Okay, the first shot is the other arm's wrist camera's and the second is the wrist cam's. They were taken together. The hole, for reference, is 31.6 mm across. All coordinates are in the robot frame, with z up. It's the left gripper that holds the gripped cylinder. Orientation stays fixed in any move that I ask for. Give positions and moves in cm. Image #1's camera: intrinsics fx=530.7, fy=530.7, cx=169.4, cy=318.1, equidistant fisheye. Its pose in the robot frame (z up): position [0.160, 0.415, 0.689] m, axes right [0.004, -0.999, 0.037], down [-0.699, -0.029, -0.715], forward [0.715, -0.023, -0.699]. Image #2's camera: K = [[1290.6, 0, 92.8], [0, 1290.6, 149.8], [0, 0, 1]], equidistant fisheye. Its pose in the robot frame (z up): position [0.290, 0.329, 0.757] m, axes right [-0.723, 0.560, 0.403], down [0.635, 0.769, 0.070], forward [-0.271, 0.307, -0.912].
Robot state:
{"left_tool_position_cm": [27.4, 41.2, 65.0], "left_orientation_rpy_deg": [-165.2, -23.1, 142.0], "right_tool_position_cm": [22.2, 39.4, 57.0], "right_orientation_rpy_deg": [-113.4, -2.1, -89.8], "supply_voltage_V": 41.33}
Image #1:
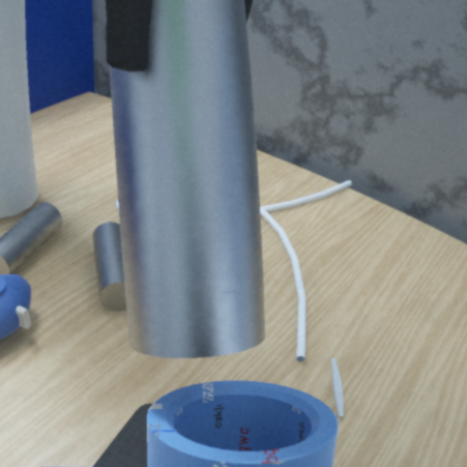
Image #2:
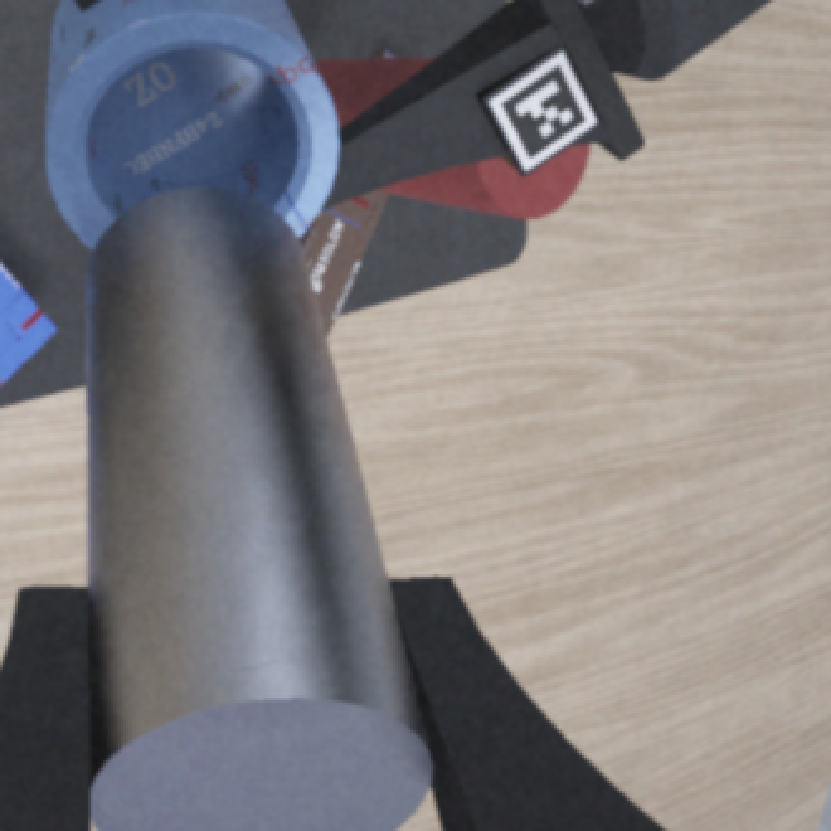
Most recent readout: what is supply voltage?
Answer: 41.33 V
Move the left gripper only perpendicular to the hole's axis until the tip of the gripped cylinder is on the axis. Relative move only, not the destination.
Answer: [-0.6, -1.0, 0.4]
